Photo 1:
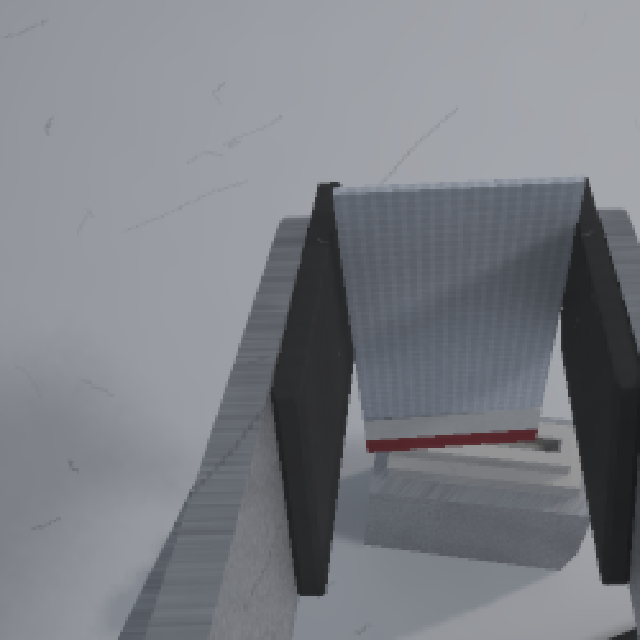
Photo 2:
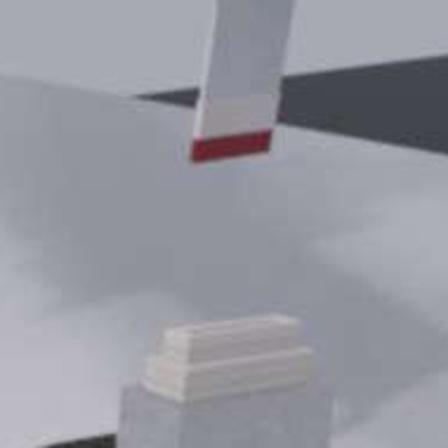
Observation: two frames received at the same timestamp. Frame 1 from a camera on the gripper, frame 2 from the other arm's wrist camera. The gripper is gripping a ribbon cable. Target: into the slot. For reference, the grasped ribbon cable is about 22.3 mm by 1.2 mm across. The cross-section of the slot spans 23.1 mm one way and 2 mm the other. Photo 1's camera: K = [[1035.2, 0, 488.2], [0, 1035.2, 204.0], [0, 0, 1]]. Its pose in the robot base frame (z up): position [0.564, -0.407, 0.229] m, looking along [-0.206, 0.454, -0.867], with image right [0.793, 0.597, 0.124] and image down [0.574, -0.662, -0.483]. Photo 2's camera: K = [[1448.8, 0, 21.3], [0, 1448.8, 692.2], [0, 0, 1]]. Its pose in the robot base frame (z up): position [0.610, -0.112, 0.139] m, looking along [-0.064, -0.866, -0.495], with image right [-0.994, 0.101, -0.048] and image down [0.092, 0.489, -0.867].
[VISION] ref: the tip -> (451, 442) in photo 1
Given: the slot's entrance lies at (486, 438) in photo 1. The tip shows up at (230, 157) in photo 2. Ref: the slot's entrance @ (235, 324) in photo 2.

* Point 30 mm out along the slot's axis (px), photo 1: (490, 370)
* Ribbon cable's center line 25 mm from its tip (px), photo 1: (454, 354)
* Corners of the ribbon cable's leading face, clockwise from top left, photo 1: (366, 444), (534, 432), (535, 440), (367, 452)
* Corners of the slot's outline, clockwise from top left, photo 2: (182, 330), (277, 317), (285, 319), (190, 332)
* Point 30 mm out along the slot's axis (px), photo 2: (253, 141)
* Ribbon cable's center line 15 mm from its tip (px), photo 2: (245, 63)
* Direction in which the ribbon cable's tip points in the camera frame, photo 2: [-0.09, 0.85, 0.52]
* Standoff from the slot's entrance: 26.4 mm
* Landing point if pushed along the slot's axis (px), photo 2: (215, 312)
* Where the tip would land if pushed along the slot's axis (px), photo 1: (454, 493)
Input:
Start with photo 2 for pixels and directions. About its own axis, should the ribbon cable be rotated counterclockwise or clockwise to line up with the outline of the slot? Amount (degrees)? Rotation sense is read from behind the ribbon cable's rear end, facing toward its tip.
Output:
11.0° clockwise
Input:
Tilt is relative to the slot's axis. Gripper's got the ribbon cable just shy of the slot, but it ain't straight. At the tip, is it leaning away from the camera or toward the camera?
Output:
Away
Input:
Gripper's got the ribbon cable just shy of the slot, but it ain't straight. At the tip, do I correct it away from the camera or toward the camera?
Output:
Toward
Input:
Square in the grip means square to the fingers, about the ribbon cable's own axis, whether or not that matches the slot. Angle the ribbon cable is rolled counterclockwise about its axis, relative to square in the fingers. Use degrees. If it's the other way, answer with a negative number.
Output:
3.0
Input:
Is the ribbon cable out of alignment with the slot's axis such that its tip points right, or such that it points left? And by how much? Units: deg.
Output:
3.9° left
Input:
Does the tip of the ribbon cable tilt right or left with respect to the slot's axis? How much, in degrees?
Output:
3.9° left
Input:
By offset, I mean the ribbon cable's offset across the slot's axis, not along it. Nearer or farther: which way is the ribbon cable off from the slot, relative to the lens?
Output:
Farther
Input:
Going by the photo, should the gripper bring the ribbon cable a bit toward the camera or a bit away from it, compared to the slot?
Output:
A bit toward the camera, 9.4 mm.
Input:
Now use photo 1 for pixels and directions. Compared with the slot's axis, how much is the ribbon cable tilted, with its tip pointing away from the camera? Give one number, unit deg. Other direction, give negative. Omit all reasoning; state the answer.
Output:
-6.2
